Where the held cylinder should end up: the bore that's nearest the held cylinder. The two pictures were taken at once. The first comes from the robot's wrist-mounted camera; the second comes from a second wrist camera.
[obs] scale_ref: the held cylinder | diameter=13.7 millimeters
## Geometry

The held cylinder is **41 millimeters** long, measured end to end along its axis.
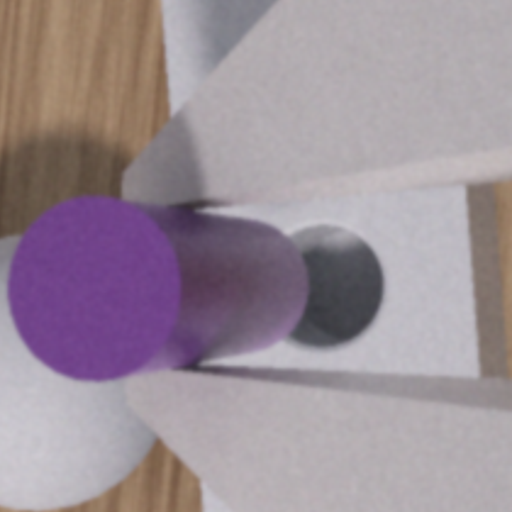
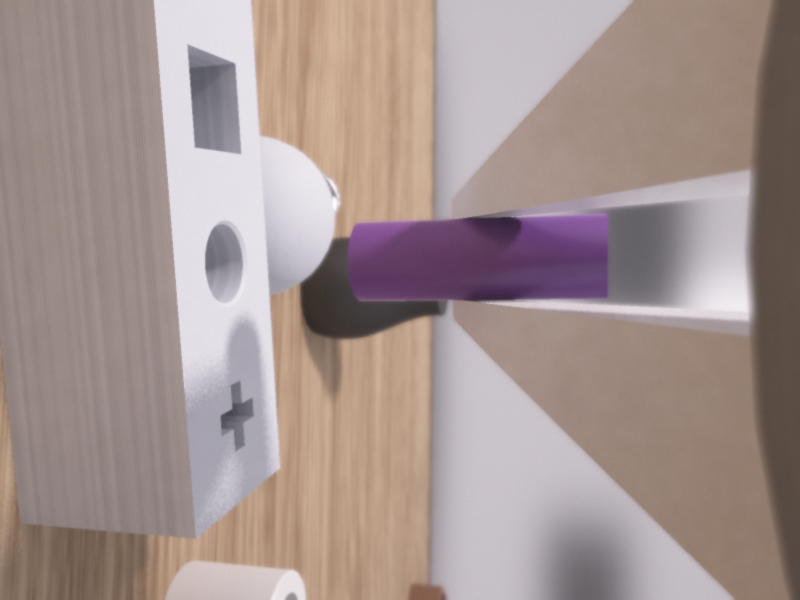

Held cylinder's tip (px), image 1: [241, 286]
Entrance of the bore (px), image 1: [320, 286]
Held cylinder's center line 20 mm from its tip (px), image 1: [180, 287]
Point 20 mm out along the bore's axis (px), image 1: [279, 287]
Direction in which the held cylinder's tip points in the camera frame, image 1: [0.41, -0.06, 0.91]
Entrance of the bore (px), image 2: [227, 263]
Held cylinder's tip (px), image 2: [360, 261]
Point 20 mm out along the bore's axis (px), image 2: [332, 261]
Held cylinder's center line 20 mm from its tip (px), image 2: [474, 259]
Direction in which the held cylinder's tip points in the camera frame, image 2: [-0.97, 0.01, 0.26]
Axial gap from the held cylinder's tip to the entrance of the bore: 24.2 mm
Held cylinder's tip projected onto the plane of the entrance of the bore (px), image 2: [235, 264]
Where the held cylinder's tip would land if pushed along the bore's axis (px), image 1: [295, 285]
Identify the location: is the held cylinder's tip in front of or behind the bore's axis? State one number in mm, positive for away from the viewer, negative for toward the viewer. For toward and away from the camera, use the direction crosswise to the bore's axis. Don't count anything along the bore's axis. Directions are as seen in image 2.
2.9
